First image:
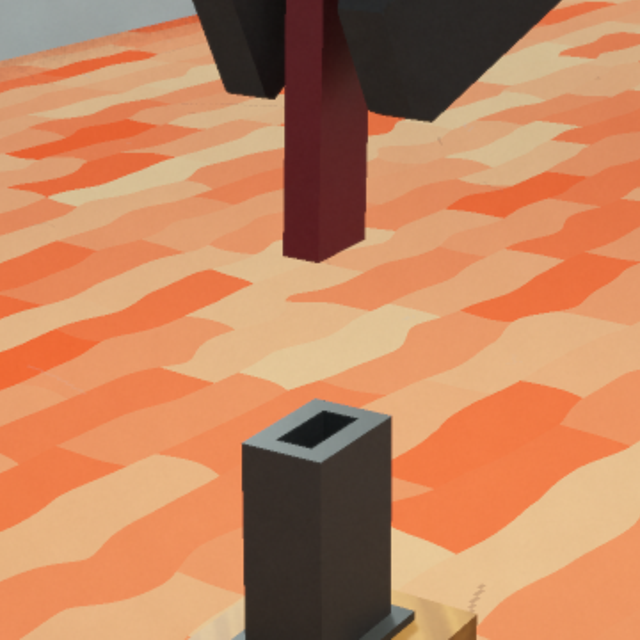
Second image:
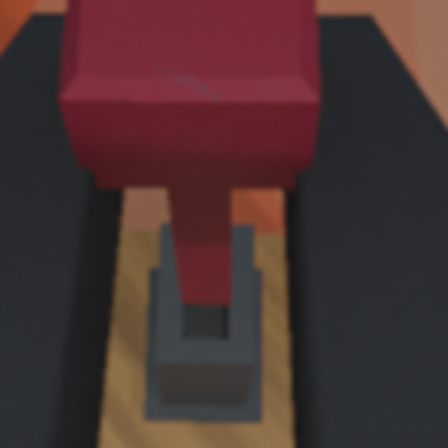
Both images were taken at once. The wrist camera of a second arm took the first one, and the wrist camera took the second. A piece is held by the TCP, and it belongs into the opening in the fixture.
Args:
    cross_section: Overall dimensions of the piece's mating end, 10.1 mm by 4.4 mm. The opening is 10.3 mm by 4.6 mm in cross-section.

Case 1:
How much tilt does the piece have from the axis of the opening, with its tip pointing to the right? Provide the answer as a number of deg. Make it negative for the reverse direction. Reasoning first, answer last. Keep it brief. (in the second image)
Tip at (207, 251)
30 mm back along its center line: (199, 129)
If it were straight, that would be at (210, 129)
The difference has a component of 11.2 px to the left
At about 14.25 px/mm, that's 11.2 / 14.25 = 0.8 mm
Its tail end leans asin(0.8 / 30) = 2° that way, so its tip points to the right
=> +2
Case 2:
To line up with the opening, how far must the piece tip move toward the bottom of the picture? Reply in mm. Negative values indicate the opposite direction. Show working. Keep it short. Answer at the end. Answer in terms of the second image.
Tip at (207, 251), opening at (206, 292)
Gap along the axis ≈ 20.7 mm
Pushed straight in, it lands at (205, 307)
Its miss has a component of 14.6 px toward the bottom of the picture
Scale that way ≈ 8.96 px/mm
Offset = 14.6 / 8.96 = 1.6 mm
=> -1.6
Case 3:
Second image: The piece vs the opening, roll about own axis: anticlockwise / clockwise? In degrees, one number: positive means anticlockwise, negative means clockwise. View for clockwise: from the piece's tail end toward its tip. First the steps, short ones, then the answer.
Across its tip, its midline runs from (182, 250) to (231, 251)
Matched to the opening, that would run from (182, 250) to (231, 251)
So it's rolled about 0°
=> 0
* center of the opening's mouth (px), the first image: (317, 429)
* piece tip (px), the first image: (324, 247)
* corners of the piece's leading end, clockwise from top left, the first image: (282, 256), (330, 233), (365, 239), (318, 263)
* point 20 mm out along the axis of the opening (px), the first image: (316, 257)
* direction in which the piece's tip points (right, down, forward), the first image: [0.03, 0.96, 0.29]
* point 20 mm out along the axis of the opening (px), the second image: (207, 236)
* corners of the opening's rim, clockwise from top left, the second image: (184, 246), (228, 247), (228, 339), (182, 338)
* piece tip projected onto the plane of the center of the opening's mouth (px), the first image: (325, 424)
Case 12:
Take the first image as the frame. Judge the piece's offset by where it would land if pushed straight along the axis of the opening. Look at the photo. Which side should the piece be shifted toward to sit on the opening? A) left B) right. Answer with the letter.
A
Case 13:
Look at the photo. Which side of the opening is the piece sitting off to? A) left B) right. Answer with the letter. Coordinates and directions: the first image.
B
